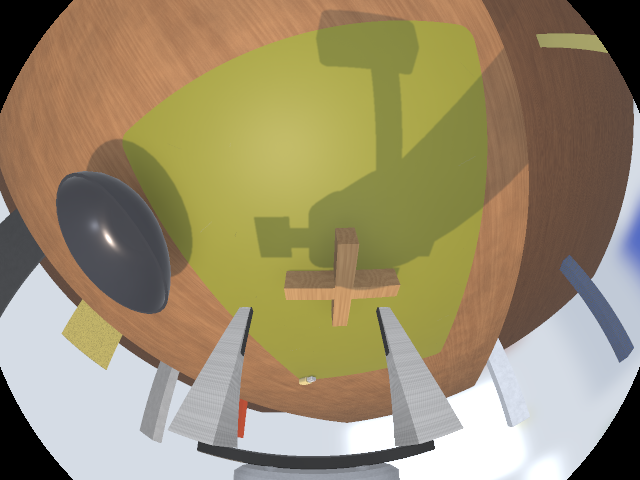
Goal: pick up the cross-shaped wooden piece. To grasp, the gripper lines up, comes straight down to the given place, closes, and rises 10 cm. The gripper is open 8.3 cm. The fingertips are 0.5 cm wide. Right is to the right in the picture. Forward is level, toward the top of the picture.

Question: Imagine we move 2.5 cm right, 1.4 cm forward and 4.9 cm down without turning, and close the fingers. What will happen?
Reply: It's held firmly, and lifts cleanly.

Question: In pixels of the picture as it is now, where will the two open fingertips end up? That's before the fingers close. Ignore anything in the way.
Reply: [292, 247] and [395, 247]

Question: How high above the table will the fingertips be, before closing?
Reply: 1.3 cm
